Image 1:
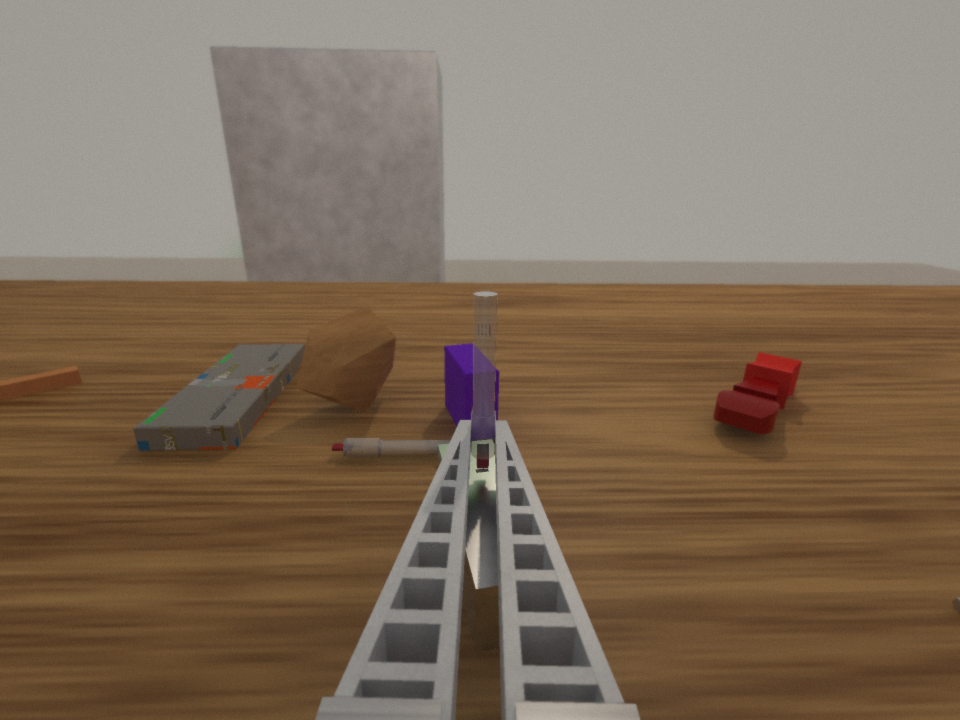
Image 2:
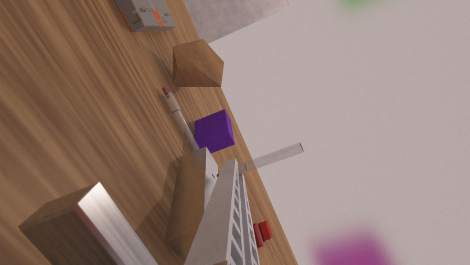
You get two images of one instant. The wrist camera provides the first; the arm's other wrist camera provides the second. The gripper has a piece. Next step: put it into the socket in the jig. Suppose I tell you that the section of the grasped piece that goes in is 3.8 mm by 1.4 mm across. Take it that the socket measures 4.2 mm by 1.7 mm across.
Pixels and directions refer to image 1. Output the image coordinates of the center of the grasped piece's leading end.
(482, 467)
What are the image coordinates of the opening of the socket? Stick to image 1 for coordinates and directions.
(482, 470)
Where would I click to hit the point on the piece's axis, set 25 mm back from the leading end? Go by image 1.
(483, 398)
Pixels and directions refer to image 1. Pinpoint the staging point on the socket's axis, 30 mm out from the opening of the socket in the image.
(483, 389)
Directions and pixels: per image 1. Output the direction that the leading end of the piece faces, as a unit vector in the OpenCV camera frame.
[-0.01, 0.93, 0.36]
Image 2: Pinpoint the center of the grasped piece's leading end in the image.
(217, 177)
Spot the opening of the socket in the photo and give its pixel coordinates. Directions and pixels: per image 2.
(213, 176)
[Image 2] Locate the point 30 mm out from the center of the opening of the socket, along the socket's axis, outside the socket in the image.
(255, 161)
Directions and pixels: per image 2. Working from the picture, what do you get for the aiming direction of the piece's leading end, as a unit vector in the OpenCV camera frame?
[-0.92, 0.35, 0.15]
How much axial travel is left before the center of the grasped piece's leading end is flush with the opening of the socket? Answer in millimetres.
3.2 mm
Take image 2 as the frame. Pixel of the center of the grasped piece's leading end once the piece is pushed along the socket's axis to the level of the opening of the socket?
(213, 178)
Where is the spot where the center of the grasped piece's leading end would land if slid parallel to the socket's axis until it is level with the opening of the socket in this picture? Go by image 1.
(482, 475)
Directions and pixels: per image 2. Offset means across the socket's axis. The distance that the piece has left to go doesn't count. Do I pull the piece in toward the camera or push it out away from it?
Push it out away from the camera, 2.5 mm.
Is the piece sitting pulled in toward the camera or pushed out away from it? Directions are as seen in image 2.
Pulled in toward the camera, 2.5 mm.
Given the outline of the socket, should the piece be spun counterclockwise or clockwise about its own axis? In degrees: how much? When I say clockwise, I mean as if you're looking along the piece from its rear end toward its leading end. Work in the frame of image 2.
Can't tell exactly from this view: probably between 17 degrees clockwise and 13 degrees counterclockwise. I'd look again from closer, or from another side.
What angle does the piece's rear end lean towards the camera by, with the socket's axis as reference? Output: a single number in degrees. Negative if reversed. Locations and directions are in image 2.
0
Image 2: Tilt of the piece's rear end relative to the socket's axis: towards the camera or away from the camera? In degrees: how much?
0 degrees
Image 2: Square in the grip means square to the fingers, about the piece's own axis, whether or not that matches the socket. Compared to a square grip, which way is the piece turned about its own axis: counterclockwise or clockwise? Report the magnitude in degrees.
Unclear from this view: somewhere between 7 degrees clockwise and 23 degrees counterclockwise. A closer look or another angle would help.
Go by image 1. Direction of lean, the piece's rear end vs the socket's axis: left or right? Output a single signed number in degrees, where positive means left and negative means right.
0
